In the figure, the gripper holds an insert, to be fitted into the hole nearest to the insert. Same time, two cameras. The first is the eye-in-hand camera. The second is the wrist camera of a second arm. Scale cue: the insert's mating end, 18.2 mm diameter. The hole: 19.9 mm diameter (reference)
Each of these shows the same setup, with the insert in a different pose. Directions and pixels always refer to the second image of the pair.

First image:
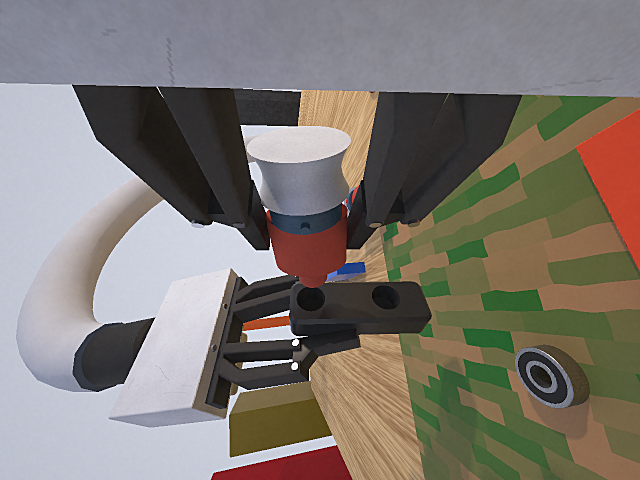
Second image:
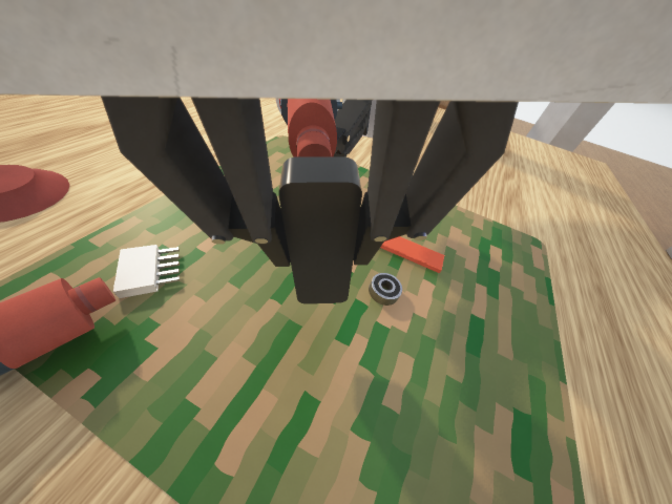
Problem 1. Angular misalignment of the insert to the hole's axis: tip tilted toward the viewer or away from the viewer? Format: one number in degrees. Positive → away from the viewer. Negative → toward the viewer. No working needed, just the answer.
4
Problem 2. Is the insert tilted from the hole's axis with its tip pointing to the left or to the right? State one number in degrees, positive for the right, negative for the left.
4
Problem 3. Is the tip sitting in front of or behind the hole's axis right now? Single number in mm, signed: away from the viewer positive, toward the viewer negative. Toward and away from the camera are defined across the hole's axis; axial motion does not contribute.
1.5
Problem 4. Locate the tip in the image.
[314, 158]
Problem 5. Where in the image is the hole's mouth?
[317, 182]
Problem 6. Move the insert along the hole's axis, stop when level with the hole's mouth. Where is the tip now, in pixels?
[314, 185]
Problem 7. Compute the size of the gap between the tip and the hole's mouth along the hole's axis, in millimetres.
22.8 mm

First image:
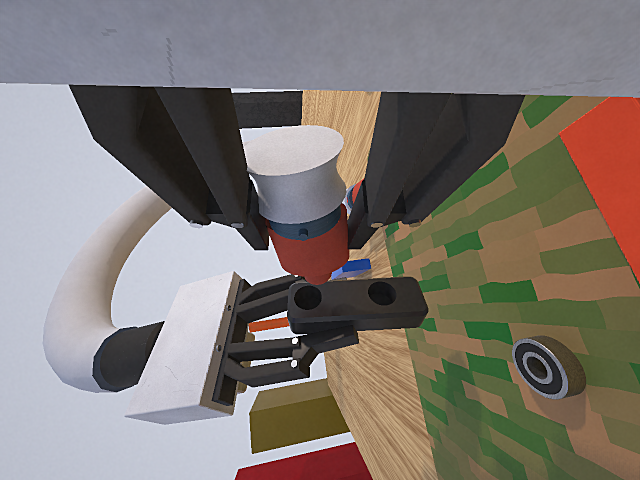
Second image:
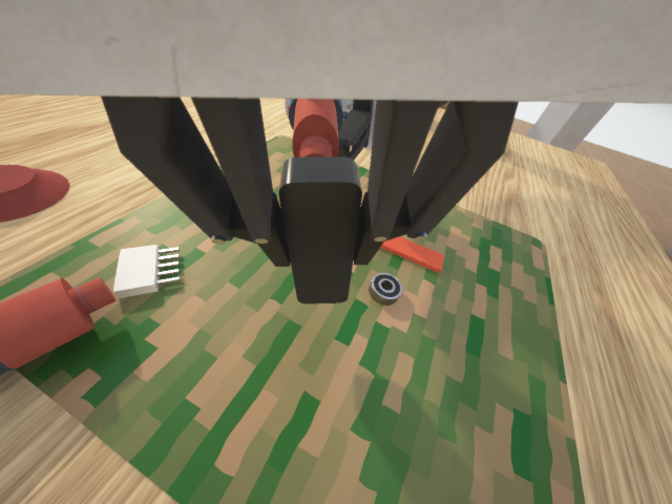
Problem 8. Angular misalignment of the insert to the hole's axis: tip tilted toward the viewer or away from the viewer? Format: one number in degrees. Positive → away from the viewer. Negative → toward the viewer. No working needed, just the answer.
5
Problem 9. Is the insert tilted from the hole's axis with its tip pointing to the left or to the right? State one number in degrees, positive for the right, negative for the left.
0
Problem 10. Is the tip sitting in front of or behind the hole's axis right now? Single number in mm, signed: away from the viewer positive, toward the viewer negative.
8.5
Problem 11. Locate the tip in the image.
[315, 167]
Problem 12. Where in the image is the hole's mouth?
[317, 182]
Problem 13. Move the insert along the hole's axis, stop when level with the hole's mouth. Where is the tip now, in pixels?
[315, 197]
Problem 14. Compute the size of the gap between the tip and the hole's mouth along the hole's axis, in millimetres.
25.7 mm

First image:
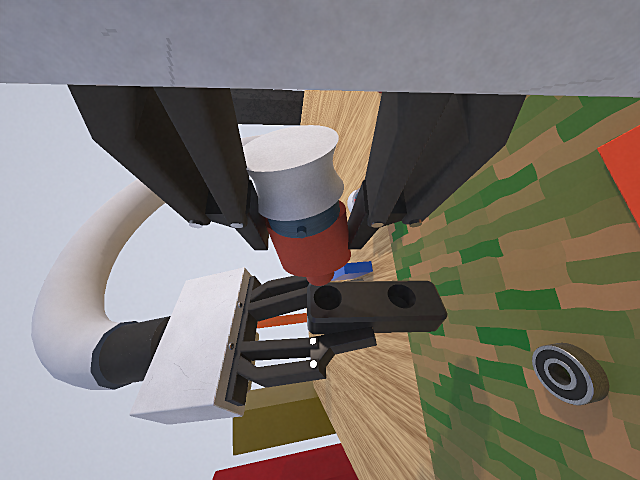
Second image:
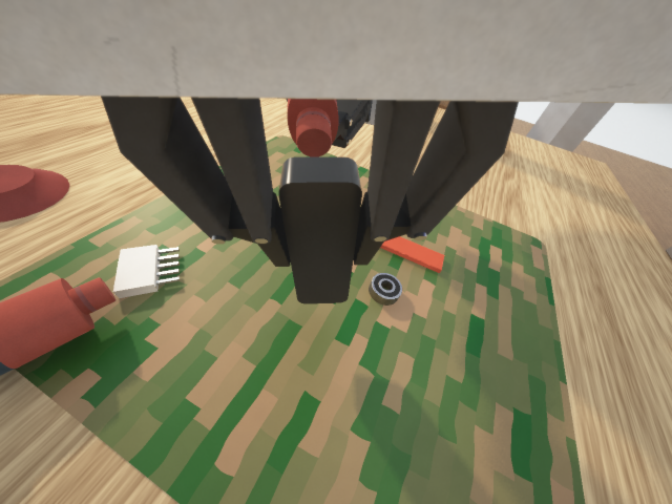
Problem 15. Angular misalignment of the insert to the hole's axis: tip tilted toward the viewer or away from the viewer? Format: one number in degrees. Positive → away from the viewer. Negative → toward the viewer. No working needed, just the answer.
11
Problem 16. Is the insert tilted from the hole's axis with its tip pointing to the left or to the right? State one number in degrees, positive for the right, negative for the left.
2
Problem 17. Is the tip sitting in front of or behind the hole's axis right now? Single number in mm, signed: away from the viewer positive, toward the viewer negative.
-5.9
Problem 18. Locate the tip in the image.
[314, 143]
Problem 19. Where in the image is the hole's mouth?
[317, 182]
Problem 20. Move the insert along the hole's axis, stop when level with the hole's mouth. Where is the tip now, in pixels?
[314, 171]
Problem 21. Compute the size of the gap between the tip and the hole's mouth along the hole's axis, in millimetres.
24.3 mm

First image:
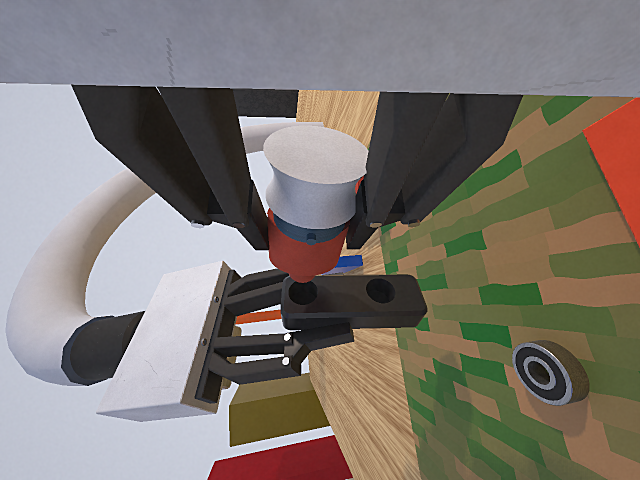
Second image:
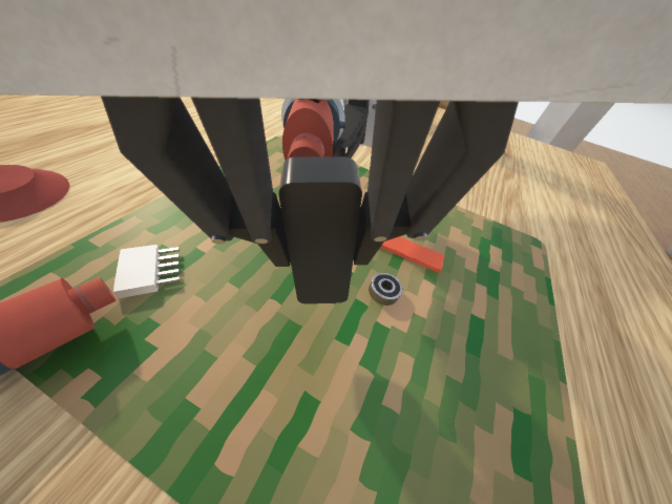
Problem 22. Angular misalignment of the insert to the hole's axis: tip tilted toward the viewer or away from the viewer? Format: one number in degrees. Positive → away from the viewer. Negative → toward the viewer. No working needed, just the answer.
-6
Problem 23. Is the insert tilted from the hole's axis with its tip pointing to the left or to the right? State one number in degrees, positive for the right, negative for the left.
-3
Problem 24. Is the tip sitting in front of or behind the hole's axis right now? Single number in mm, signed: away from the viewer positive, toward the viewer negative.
-0.1
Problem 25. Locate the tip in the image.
[305, 163]
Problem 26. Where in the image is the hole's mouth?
[317, 182]
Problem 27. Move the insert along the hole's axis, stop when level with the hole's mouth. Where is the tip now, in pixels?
[304, 182]
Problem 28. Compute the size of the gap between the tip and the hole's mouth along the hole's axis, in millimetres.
14.9 mm

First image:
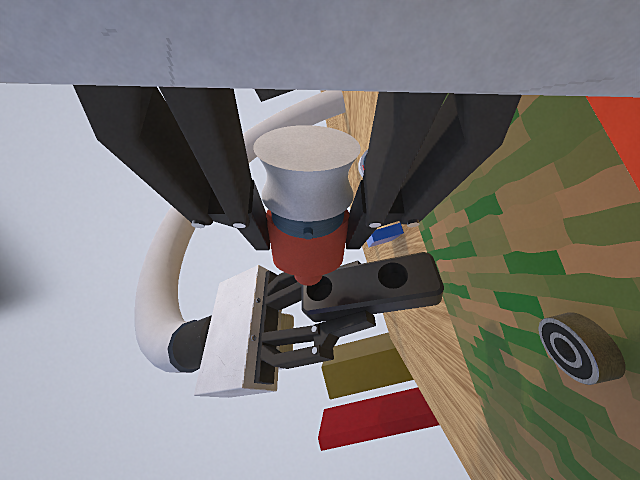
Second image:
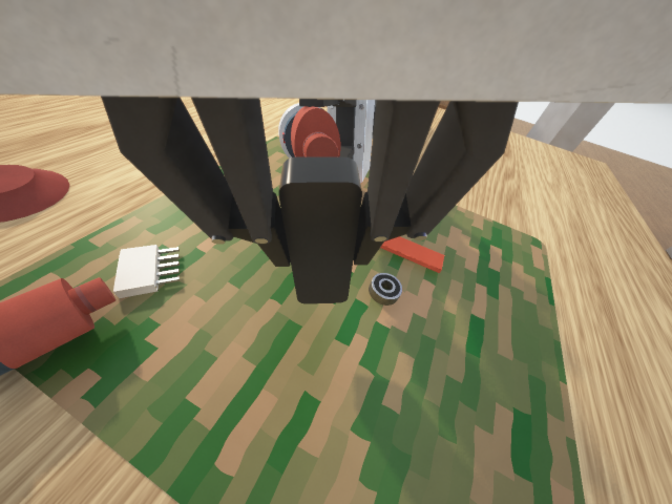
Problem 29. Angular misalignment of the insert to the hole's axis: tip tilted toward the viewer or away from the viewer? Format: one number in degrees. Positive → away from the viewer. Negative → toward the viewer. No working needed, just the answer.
-20
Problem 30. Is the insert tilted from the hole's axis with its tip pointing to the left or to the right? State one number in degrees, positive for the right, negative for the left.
9
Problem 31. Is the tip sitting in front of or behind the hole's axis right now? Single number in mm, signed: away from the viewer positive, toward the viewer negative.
1.2
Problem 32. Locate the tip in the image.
[322, 154]
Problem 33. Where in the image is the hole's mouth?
[317, 182]
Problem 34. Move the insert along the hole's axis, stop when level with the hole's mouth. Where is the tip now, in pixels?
[323, 185]
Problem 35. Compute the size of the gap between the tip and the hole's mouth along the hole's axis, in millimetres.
26.7 mm
